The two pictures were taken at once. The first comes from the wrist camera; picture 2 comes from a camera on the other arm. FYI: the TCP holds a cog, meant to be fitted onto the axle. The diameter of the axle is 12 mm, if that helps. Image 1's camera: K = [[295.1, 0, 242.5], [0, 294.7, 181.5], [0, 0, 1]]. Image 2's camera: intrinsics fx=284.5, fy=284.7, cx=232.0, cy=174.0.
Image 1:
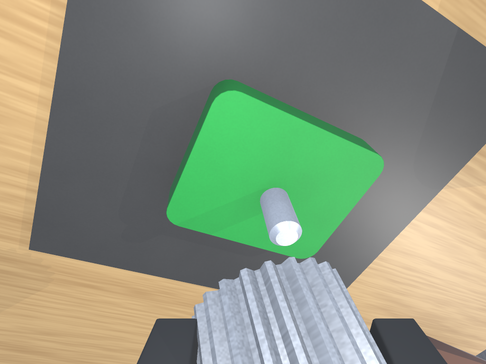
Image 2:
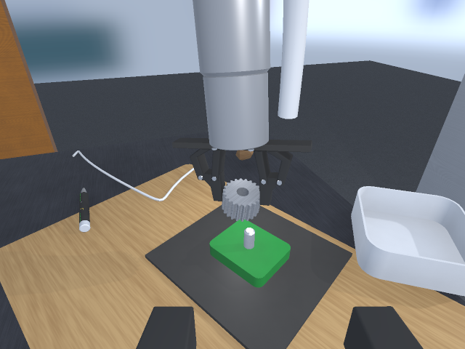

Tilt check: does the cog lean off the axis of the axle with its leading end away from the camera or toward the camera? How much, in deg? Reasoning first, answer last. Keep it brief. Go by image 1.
Leading end at [267, 302]
10 mm back along its center line: [280, 341]
If it were straight, that would be at [275, 339]
The difference has a component of 3.9 px away from the camera
At about 2.22 px/mm, that's 3.9 / 2.22 = 1.8 mm
Its tail end leans asin(1.8 / 10) = 10° that way, so its leading end points toward the camera
Answer: toward, 10 degrees
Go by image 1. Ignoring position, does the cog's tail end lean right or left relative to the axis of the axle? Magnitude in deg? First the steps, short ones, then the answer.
Leading end at [267, 302]
10 mm back along its center line: [280, 341]
If it were straight, that would be at [275, 339]
The difference has a component of 3.7 px right
At about 4.18 px/mm, that's 3.7 / 4.18 = 0.9 mm
Its tail end leans asin(0.9 / 10) = 5° that way, so its leading end points left
Answer: right, 5 degrees
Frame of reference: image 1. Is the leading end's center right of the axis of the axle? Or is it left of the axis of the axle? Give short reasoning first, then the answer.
Leading end at [267, 302], axle at [286, 237]
Gap along the axis ≈ 26.9 mm
Pushed straight on, it lands at [253, 233]
Its miss has a component of 31.1 px left
Scale that way ≈ 2.89 px/mm
Offset = 31.1 / 2.89 = 10.8 mm
Answer: left
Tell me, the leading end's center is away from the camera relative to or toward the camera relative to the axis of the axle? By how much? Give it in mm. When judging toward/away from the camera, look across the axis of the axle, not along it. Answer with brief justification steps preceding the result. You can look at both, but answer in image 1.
Image 1: leading end at [267, 302], axle at [286, 237]
Image 2: leading end at [240, 206], axle at [249, 230]
Let g be the gap along the axis, d the offset away from image 1's camera, and s the offset to the right in image 1
s ≈ -10.8 mm
In image 1 it looks 14.5 mm out along the axis: 0.72 g + 0.69 d + 0.05 s = 14.5
In image 2 it looks 23.8 mm out along the axis: 0.74 g - 0.67 d + 0.03 s = 23.8
Solving: g = 26.9 mm, d = -6.3 mm
Answer: toward, 6.3 mm
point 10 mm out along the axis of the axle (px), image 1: [294, 259]
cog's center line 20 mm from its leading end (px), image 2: [242, 193]
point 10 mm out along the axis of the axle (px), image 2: [250, 223]
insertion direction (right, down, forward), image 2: [-0.01, 0.85, 0.52]
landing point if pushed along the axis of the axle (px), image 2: [239, 226]
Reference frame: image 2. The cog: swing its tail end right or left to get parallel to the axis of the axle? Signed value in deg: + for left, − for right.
5
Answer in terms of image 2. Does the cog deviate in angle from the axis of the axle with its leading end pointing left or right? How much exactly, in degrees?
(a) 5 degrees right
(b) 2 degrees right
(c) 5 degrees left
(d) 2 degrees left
c
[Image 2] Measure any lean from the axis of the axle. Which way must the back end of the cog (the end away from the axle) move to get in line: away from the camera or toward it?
Away from the camera
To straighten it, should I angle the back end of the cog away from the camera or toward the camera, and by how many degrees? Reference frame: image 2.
Away from the camera, 10 degrees
